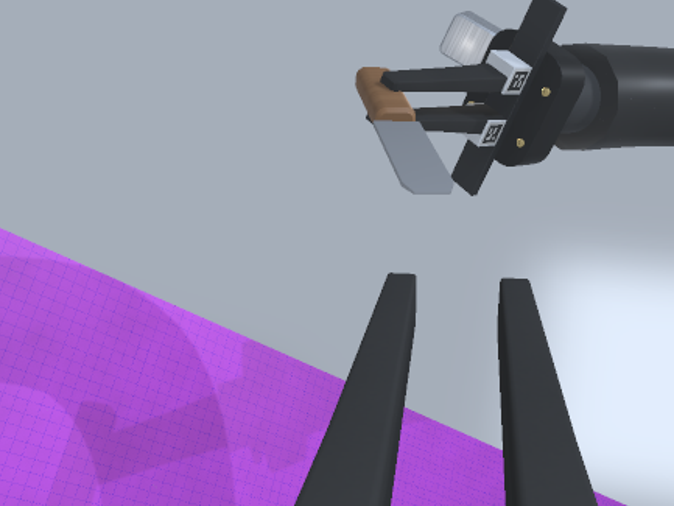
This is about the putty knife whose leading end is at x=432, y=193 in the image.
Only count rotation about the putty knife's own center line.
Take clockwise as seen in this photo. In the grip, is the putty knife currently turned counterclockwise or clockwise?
counterclockwise
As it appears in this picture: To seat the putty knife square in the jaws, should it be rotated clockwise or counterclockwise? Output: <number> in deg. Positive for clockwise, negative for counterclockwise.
14
